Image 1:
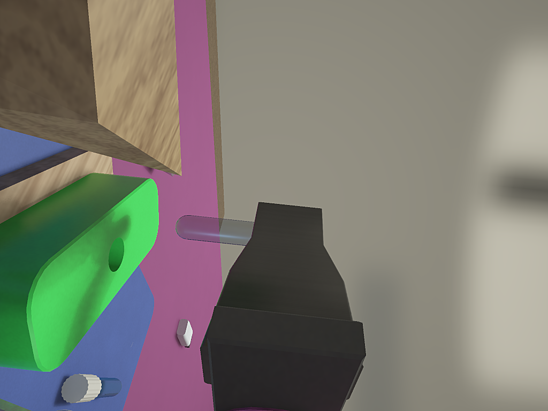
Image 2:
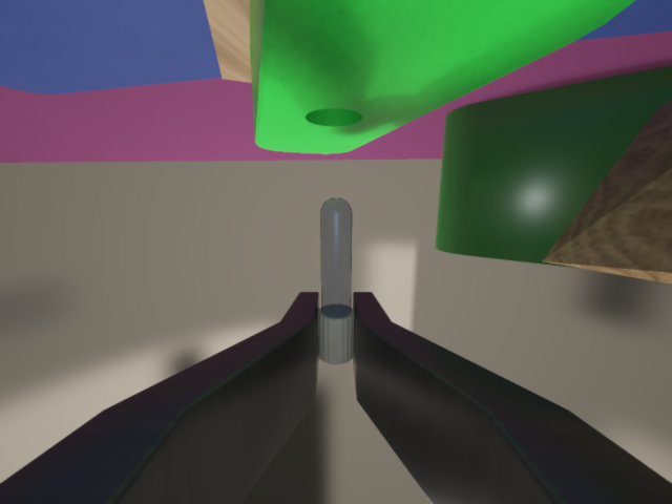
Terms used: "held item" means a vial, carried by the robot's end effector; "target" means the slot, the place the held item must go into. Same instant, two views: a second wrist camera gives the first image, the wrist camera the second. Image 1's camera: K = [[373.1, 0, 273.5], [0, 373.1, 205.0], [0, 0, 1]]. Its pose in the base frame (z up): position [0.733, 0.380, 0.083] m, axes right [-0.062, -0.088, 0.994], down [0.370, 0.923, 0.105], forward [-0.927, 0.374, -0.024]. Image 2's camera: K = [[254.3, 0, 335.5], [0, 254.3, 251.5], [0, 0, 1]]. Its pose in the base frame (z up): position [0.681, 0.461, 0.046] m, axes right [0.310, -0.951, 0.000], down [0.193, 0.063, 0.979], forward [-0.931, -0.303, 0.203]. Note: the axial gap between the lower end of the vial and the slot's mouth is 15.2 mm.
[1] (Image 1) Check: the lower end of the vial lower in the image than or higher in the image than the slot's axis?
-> higher
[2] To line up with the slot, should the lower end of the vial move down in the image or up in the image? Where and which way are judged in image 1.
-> down
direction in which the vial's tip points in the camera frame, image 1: [-0.99, -0.10, 0.02]
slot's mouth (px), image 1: (116, 254)
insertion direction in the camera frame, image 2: [0.00, -0.98, -0.20]
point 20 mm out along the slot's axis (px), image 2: (333, 220)
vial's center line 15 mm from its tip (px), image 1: (217, 230)
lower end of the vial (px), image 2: (336, 197)
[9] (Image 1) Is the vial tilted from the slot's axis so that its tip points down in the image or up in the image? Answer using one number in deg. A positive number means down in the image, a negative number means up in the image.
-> 0.0
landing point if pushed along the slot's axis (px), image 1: (134, 221)
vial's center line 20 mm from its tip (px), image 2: (336, 269)
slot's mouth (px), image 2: (333, 118)
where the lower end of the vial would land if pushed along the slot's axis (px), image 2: (336, 137)
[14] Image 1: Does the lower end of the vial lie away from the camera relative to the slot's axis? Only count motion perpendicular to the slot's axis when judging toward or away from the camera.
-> yes
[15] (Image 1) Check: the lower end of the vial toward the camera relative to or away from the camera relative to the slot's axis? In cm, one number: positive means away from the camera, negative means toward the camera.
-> 1.0
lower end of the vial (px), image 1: (176, 225)
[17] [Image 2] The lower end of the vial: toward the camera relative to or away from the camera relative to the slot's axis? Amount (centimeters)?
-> 1.6 cm away
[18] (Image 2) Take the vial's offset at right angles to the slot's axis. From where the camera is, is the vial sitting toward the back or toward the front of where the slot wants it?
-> back
